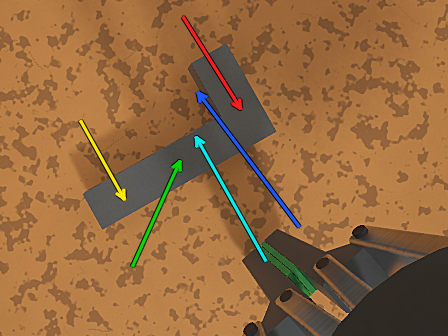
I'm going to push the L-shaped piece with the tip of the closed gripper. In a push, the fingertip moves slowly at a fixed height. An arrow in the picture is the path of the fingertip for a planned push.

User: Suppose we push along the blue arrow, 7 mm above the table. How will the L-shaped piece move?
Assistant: It slides, and turns counterclockwise by about 40° (seen from above).
